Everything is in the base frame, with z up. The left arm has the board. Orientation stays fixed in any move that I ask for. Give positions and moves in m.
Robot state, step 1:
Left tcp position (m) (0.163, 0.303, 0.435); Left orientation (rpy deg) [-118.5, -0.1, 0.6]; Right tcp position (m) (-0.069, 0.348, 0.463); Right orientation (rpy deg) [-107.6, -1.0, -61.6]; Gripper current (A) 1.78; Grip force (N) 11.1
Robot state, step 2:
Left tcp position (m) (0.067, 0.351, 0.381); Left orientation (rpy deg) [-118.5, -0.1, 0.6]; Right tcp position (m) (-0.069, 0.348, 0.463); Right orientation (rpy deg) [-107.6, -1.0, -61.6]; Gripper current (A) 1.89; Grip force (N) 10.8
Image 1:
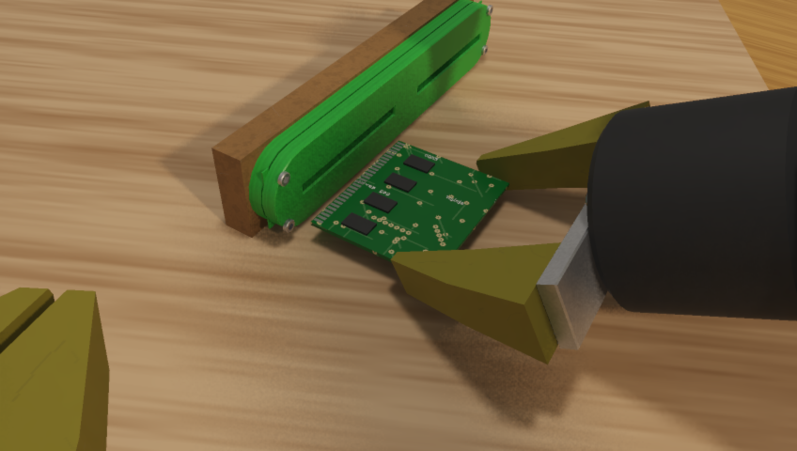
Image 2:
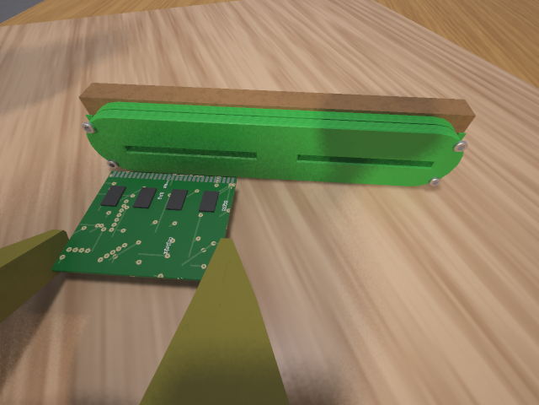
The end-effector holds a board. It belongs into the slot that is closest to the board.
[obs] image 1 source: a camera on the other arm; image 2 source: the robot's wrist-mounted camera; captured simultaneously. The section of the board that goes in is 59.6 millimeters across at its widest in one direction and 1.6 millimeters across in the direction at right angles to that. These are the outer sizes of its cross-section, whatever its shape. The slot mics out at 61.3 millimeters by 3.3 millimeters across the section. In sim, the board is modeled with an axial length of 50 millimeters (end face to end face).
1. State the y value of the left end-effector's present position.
0.351 m
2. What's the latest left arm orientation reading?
[-118.5, -0.1, 0.6]
